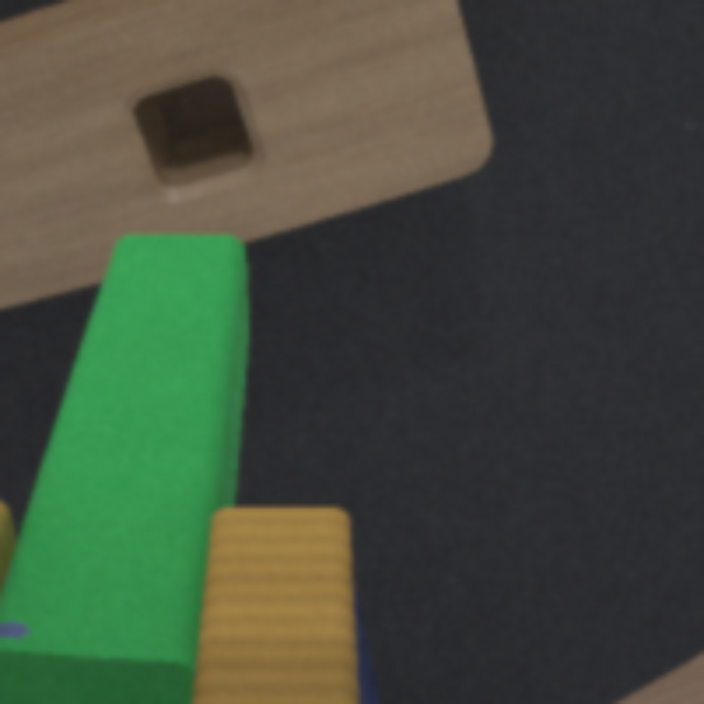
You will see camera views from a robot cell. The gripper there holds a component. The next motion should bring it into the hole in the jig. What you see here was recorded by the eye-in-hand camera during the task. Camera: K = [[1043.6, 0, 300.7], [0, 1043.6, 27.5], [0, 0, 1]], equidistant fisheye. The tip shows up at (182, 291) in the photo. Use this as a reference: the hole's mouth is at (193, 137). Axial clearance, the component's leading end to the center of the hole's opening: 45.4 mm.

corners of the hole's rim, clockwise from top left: (127, 105), (227, 74), (259, 168), (161, 196)
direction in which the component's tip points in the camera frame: [0.00, -0.29, 0.96]
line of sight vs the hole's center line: 21°
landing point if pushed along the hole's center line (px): (195, 142)
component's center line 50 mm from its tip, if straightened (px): (158, 630)
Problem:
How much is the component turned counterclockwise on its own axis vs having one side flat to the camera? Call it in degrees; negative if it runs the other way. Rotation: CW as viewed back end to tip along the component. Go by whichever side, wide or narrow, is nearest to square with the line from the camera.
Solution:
13
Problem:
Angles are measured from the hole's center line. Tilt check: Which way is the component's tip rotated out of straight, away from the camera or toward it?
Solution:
The tip is rotated 2° toward the camera.
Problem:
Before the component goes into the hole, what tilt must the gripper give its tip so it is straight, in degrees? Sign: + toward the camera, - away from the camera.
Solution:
-2°
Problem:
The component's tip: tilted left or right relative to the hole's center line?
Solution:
right
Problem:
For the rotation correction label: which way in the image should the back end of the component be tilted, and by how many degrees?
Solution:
Right, 3°
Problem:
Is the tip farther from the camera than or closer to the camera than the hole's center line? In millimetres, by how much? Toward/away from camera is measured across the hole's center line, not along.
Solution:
farther, 0.8 mm
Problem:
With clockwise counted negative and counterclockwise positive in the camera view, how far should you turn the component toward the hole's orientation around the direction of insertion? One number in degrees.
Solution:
+16°
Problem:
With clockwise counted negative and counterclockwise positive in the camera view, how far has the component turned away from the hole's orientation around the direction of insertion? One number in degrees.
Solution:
-16°
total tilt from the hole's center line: 4°
